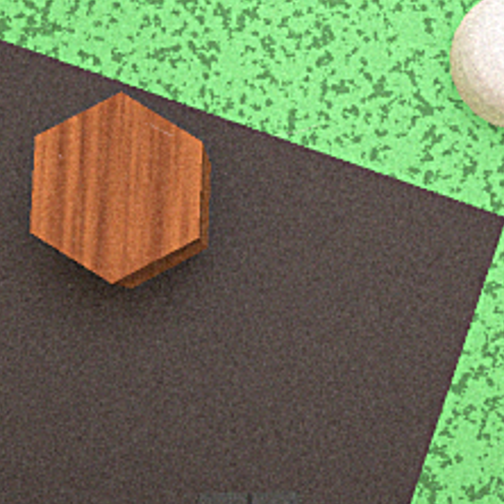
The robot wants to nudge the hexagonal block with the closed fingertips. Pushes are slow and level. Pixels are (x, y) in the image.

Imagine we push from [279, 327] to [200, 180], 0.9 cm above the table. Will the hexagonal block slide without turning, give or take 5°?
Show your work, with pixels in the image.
In the image, it goes mostly up.
The center of mass is at [126, 195]. Projected to the push's height, it's at [130, 199].
The push's line passes right of the center of mass.
Pushing up, right of the center of mass, turns it counterclockwise.
Answer: No.
